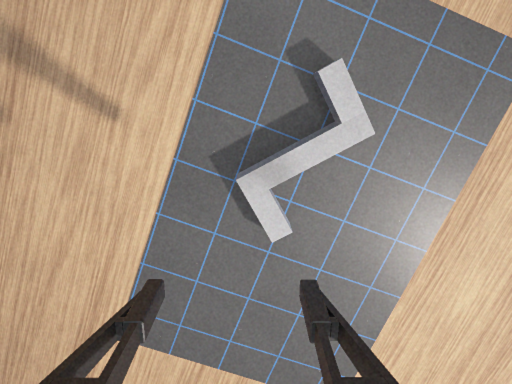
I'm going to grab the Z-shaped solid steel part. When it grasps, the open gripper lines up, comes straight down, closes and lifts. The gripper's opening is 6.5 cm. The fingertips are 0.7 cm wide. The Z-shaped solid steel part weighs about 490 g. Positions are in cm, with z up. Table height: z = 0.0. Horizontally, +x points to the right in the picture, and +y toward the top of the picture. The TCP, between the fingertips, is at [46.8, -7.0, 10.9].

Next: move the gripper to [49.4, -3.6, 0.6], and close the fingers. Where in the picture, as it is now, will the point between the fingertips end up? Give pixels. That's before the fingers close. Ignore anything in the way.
[273, 172]

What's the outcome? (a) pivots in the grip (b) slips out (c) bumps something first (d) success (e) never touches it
d

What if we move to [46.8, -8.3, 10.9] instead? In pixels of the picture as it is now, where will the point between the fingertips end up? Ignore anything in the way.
[232, 311]

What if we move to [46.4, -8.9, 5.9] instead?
[231, 271]

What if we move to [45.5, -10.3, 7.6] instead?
[214, 305]

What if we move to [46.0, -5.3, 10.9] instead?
[214, 256]
